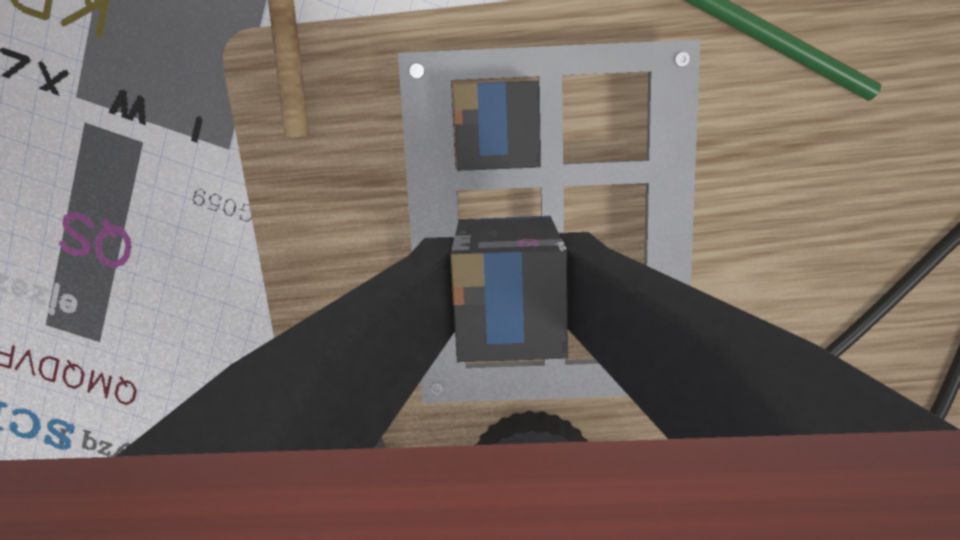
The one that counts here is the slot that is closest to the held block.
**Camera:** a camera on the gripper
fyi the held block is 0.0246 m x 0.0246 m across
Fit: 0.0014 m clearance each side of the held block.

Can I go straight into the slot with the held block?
Yes. It's lined up and straight, so slide it straight in.
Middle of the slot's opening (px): [500, 230]
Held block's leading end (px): [506, 261]
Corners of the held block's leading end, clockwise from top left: [458, 218], [550, 215], [551, 302], [463, 306]
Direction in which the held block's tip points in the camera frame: [0.01, -0.26, 0.97]
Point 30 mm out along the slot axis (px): [502, 251]
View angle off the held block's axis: 15°

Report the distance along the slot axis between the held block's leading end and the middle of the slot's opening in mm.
Hard to tell from nearly end-on: about 21 to 44 mm. A look from the side would help.
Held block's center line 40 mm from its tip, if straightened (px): [510, 307]
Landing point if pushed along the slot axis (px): [503, 232]
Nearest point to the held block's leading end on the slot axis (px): [502, 258]
